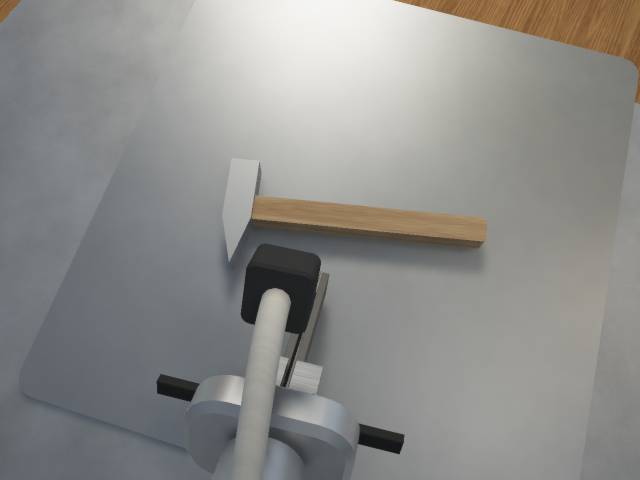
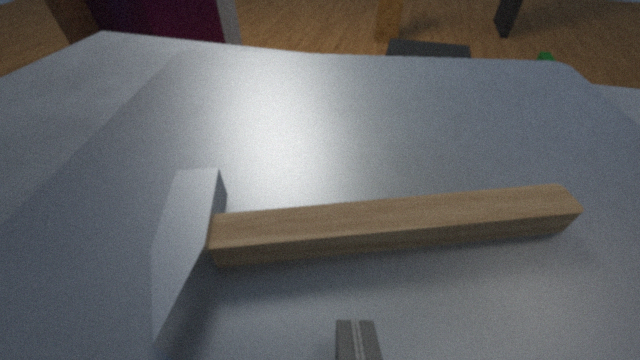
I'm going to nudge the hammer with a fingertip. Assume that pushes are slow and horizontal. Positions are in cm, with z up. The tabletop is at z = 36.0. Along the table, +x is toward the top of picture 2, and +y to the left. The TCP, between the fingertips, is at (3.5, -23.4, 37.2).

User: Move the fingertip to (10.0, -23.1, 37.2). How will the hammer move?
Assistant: It slides, and turns counterclockwise by about 25° (seen from above).

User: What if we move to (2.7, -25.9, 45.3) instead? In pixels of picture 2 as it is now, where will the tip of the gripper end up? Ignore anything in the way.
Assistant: (635, 199)
